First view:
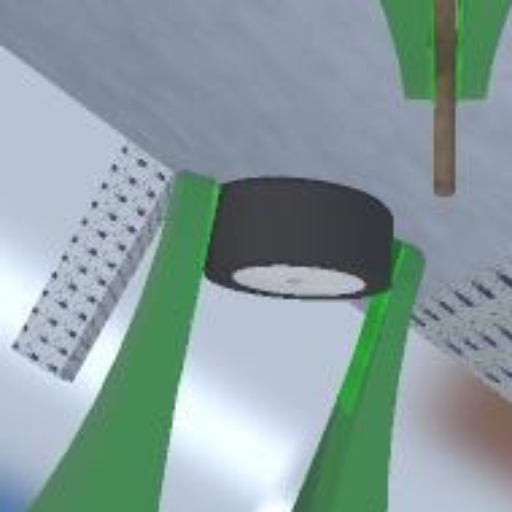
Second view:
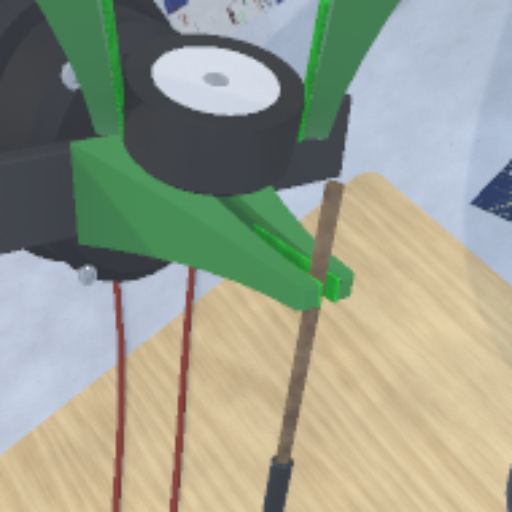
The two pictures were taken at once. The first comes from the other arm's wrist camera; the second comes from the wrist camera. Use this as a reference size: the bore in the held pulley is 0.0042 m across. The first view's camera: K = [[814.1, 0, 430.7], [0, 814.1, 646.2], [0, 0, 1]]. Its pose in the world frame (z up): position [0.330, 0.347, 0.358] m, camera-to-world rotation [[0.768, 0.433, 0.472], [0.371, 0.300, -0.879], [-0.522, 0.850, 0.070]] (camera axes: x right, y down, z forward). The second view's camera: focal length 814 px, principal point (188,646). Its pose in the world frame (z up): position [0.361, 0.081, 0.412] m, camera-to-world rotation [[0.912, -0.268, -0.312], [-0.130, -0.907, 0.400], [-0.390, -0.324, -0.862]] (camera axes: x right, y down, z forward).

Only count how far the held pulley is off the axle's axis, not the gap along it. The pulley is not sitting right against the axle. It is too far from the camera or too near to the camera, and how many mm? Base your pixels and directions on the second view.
Too near to the camera, by 6.9 mm.

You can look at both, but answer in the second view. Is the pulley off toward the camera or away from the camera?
toward the camera

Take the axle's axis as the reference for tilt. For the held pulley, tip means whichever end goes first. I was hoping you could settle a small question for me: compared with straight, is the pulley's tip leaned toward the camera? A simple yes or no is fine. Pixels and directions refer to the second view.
No

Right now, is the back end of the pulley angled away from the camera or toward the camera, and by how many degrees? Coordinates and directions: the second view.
Toward the camera, 7 degrees
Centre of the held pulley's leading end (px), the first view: (299,207)
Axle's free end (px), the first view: (444,192)
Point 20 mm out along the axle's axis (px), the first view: (442,319)
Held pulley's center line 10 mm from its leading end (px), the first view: (299,278)
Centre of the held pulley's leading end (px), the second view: (207,148)
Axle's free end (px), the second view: (334,185)
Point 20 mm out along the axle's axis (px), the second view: (360,51)
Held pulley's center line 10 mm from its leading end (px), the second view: (215,82)
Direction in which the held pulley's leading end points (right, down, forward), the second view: [-0.11, 0.50, 0.86]
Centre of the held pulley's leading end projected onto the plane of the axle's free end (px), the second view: (204,188)
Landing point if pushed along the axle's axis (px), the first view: (299,164)
